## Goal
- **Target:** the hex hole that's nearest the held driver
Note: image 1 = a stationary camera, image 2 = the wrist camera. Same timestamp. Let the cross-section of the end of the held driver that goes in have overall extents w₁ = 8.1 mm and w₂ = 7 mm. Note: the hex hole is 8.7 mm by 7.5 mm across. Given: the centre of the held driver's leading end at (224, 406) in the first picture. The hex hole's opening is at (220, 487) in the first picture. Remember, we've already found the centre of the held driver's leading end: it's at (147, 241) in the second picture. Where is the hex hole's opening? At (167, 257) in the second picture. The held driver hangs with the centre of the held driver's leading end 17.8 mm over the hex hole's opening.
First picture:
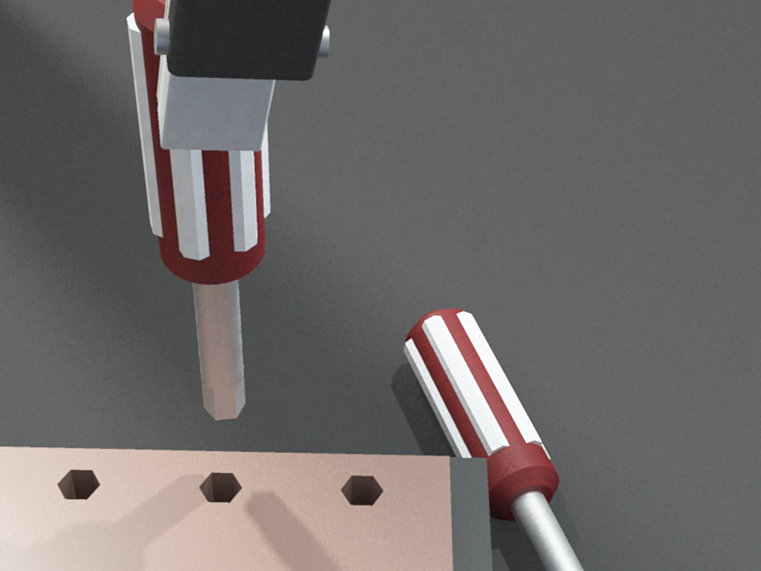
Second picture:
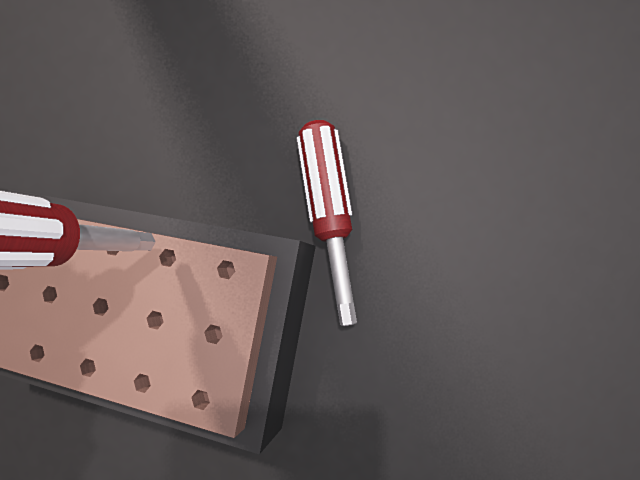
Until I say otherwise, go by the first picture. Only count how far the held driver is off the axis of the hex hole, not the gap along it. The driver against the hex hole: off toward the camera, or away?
away

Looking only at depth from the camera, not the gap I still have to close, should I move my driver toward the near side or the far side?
Toward the near side.

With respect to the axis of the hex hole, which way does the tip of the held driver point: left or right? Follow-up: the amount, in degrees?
right, 0.2 degrees

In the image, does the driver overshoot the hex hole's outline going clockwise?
No.

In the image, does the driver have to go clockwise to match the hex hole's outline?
Yes.

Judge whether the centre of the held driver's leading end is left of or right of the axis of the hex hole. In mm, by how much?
right, 2 mm

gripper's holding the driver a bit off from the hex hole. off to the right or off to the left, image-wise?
to the right

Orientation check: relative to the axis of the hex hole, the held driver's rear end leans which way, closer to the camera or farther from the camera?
closer

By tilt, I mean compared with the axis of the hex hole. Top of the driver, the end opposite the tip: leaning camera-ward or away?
Camera-ward
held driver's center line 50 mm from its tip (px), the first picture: (210, 222)
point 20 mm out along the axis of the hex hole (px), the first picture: (215, 422)
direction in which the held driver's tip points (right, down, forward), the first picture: [-0.03, 0.69, 0.73]
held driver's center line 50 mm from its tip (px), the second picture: (35, 233)
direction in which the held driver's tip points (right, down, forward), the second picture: [0.22, 0.05, 0.97]
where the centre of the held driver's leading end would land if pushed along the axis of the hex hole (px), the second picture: (172, 245)
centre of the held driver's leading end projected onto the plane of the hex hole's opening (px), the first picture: (228, 464)
